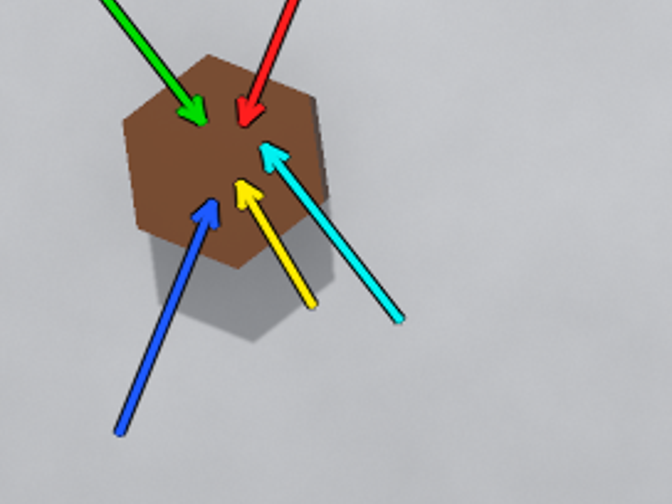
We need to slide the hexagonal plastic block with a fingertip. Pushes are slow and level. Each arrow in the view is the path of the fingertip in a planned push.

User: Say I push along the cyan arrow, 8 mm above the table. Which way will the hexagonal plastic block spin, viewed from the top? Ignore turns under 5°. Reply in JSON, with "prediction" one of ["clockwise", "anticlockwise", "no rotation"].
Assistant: {"prediction": "anticlockwise"}
